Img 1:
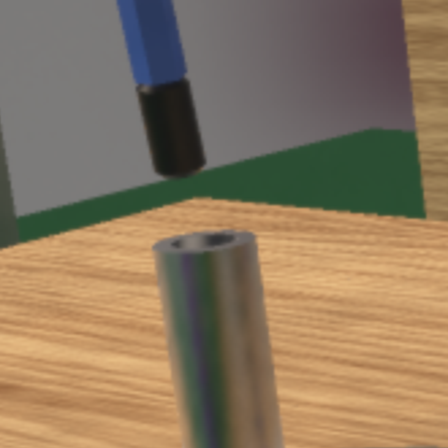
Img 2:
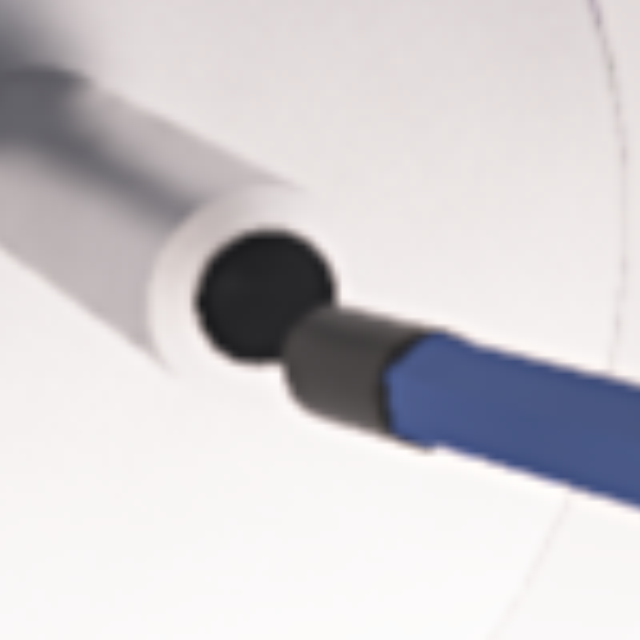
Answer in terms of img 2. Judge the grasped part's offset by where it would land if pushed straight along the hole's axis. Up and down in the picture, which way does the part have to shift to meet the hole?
Up

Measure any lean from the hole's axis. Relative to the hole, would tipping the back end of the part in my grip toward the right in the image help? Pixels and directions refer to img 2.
No

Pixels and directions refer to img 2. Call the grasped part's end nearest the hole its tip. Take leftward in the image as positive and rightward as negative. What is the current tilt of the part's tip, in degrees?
7°

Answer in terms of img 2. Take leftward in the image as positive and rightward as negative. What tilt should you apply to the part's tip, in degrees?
-7°

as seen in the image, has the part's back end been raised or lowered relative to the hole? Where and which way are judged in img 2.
it's been raised.

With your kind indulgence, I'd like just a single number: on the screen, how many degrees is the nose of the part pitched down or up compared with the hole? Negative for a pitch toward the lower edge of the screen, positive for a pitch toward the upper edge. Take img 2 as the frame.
-4°

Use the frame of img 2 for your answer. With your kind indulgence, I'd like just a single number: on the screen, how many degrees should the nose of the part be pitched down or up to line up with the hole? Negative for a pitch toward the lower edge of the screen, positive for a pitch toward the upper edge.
+4°

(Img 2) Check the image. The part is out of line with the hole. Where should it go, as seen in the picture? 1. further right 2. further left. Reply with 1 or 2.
2
